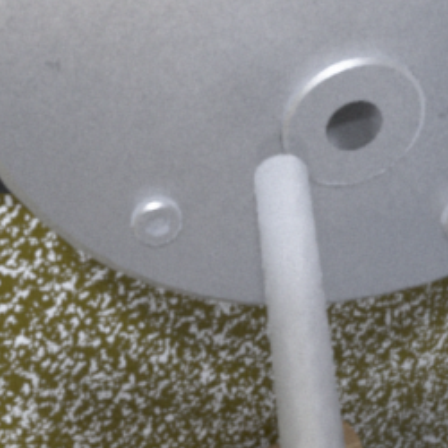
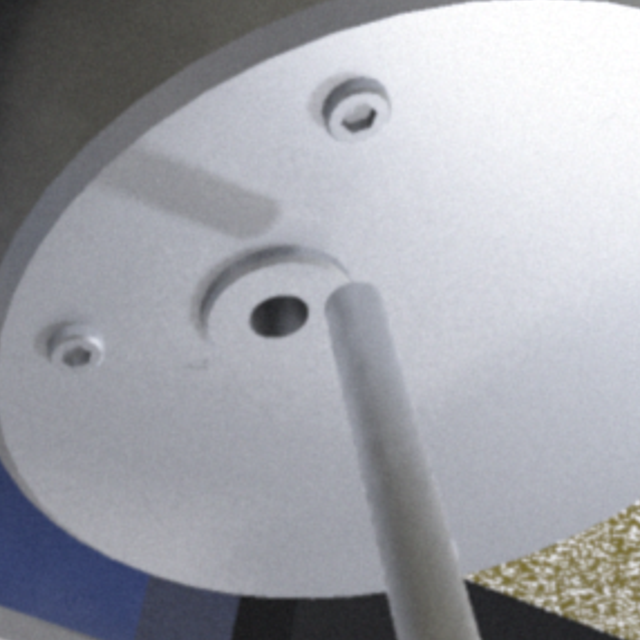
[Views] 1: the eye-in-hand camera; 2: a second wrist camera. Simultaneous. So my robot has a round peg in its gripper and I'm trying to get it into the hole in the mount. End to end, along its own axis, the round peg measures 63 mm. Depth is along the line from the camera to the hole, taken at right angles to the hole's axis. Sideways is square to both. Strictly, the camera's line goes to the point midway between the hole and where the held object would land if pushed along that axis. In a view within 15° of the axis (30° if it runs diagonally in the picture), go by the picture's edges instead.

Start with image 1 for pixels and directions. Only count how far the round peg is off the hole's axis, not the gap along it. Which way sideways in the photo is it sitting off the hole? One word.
left

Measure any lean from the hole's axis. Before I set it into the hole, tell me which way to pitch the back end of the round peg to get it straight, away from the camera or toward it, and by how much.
Toward the camera by 7°

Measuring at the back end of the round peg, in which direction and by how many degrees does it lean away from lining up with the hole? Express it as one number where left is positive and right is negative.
+9°
